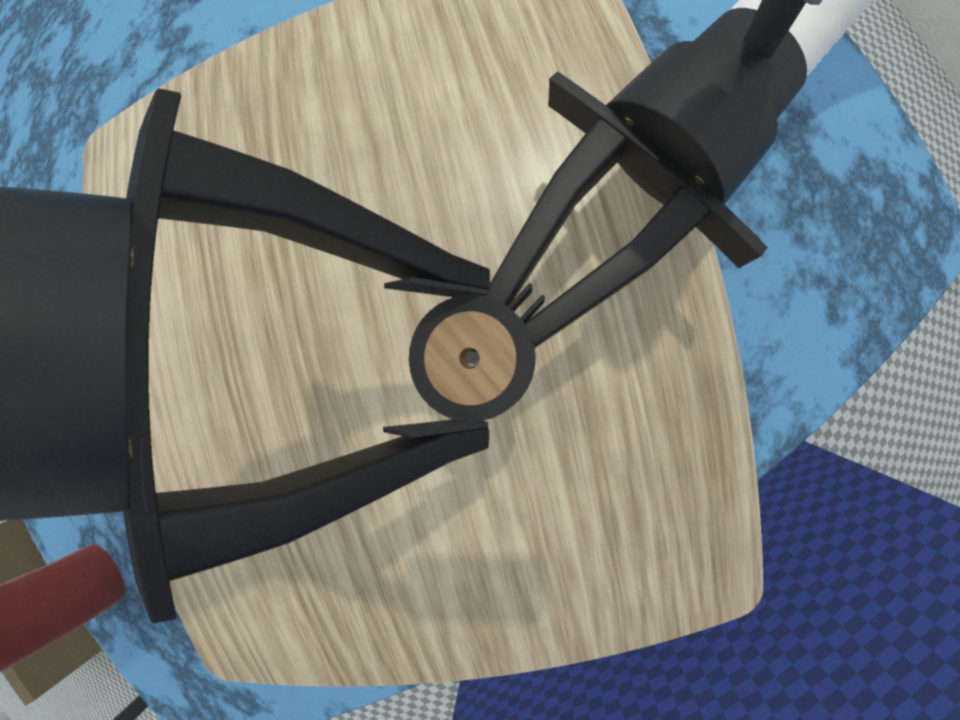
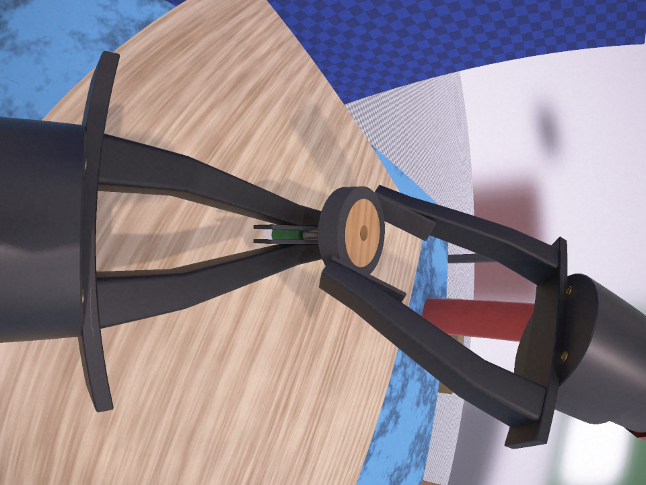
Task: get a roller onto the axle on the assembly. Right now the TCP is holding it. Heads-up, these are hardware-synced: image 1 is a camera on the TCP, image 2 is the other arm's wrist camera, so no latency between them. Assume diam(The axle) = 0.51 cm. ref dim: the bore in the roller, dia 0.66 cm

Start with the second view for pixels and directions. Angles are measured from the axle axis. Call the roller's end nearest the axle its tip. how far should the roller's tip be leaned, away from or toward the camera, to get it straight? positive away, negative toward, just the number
+2°

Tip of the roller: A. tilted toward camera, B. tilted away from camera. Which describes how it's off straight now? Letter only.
A

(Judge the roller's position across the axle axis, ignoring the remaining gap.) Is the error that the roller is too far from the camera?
No

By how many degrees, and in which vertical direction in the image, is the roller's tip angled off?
2° up

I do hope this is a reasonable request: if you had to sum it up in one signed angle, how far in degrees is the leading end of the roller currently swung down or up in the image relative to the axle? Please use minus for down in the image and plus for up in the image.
+2°

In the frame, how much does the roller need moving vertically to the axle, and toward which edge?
2 mm, toward the bottom edge
